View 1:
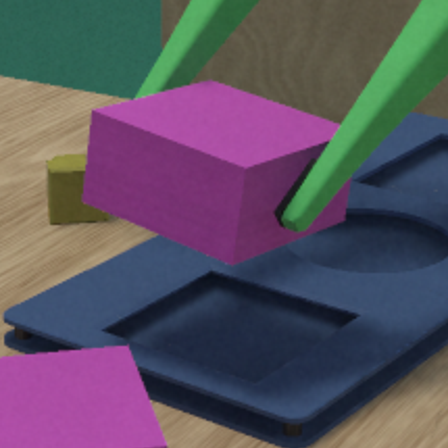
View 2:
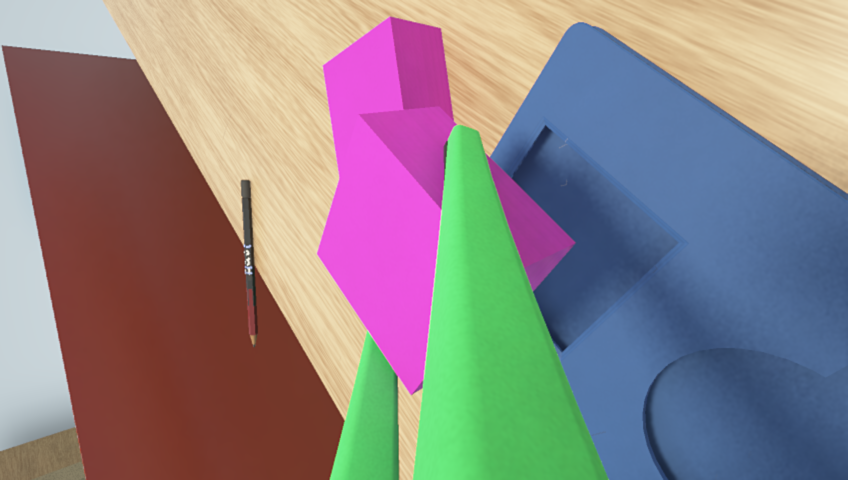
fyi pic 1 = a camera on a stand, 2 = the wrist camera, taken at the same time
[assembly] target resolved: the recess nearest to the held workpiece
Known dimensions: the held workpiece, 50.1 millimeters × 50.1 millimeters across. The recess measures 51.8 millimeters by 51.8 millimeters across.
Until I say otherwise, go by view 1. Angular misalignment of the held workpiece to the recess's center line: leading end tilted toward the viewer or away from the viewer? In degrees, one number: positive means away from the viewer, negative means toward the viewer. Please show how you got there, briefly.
Leading end at (214, 211)
20 mm back along its center line: (224, 140)
If it were straight, that would be at (214, 140)
The difference has a component of 0.1 px away from the viewer
At about 1.24 px/mm, that's 0.1 / 1.24 = 0.1 mm
Its rear end leans asin(0.1 / 20) = 0° that way
So: 0

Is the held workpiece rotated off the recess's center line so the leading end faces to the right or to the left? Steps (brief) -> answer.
Leading end at (214, 211)
20 mm back along its center line: (224, 140)
If it were straight, that would be at (214, 140)
The difference has a component of 9.1 px to the right
At about 3.81 px/mm, that's 9.1 / 3.81 = 2.4 mm
Its rear end leans asin(2.4 / 20) = 7° that way, so its leading end points to the left
So: left

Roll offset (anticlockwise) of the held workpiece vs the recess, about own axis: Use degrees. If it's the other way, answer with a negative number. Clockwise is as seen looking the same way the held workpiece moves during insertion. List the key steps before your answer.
Across its leading end, its midline runs from (143, 182) to (290, 242)
Matched to the recess, that would run from (141, 183) to (292, 241)
So it's rolled about 2° clockwise
So: -2

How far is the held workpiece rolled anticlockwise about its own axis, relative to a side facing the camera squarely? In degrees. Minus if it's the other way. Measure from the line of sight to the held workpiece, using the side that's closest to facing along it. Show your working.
Across its leading end, its midline runs from (143, 182) to (290, 242)
Square to the camera, that would run from (121, 198) to (308, 224)
So it's rolled about 35° clockwise
So: -35

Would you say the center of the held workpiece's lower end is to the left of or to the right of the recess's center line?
left

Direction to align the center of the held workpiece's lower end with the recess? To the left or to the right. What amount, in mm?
right, 5.0 mm

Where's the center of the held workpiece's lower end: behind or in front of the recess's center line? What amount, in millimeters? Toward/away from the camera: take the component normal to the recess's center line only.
in front, 7.3 mm

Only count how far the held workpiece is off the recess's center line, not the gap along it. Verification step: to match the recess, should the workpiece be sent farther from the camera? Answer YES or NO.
YES
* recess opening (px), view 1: (232, 319)
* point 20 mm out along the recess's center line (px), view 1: (232, 253)
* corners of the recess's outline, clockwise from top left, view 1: (100, 327), (211, 267), (361, 311), (255, 380)
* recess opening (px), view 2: (552, 241)
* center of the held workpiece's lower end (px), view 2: (459, 237)
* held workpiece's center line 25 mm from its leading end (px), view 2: (388, 262)
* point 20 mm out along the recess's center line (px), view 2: (513, 251)
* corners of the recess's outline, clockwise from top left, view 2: (543, 124), (677, 243), (560, 353), (467, 240)
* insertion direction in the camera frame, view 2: [0.75, -0.13, 0.65]
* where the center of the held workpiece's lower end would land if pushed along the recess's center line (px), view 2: (533, 223)
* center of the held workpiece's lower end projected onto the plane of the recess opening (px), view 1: (213, 330)

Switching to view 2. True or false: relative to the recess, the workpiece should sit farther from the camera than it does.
False

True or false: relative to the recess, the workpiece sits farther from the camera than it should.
True

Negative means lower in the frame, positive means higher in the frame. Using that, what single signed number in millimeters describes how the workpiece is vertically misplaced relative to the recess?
+7.1 mm

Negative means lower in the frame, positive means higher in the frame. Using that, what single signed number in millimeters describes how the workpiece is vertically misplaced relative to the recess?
+7.1 mm
